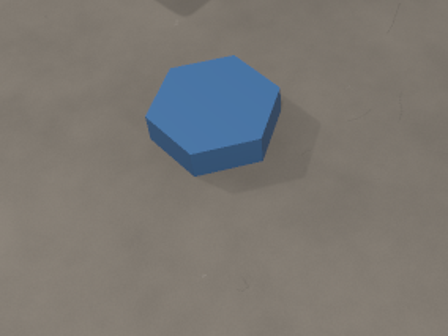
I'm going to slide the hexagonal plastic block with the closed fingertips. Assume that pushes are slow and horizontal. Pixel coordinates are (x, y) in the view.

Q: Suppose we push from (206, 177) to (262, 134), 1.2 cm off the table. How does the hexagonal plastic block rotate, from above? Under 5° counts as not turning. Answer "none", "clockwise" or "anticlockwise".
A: anticlockwise
